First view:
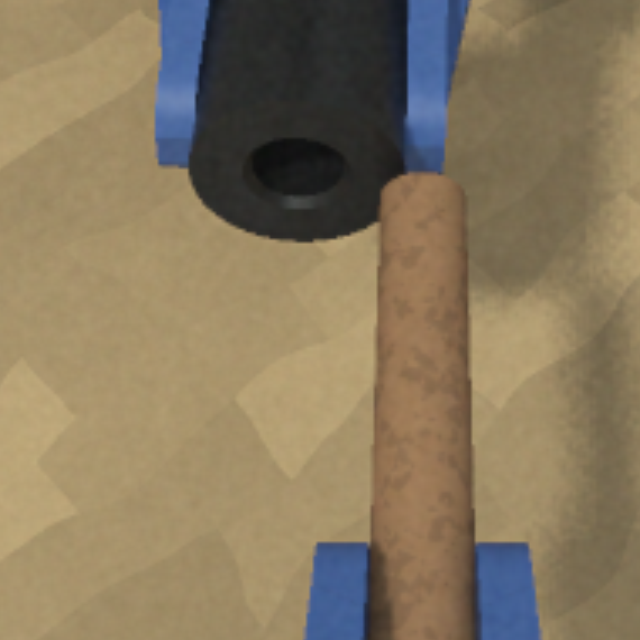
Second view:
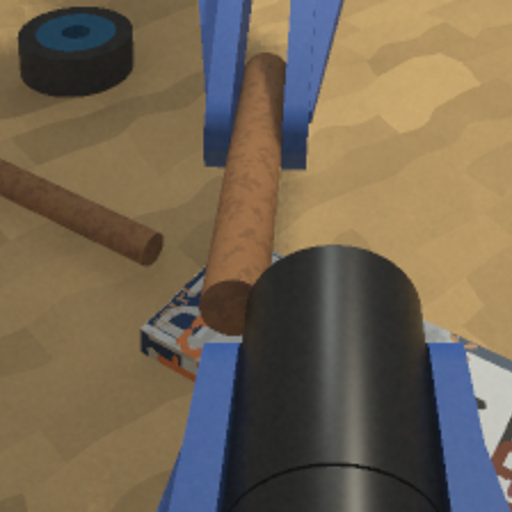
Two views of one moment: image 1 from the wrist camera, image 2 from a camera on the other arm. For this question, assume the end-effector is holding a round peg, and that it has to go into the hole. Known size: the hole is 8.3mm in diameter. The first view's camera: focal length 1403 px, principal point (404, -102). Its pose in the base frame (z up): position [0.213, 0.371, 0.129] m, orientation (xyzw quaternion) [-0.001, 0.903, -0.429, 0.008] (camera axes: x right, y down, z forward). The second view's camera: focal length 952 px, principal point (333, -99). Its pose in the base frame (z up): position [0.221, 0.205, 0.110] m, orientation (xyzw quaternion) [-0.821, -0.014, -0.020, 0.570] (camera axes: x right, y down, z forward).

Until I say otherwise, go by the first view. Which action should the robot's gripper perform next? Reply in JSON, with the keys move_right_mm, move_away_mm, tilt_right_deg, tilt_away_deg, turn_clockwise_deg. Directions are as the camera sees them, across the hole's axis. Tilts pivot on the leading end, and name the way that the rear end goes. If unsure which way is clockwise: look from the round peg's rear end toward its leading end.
{"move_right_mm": -11.4, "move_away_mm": -0.5, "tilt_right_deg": 0, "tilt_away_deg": -3, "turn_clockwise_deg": 0}
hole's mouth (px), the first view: (297, 174)
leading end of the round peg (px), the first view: (422, 198)
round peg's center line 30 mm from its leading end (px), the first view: (422, 536)
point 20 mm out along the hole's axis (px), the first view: (279, 372)
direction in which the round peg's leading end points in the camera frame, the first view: [0.01, -0.67, 0.74]
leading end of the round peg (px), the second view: (233, 308)
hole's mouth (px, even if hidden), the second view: (333, 316)
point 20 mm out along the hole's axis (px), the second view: (333, 200)
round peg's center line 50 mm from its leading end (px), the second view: (263, 92)
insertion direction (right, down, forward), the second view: [0.00, 0.35, -0.94]
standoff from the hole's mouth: 1.8 mm
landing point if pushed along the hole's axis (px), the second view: (231, 320)
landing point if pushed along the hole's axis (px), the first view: (422, 182)
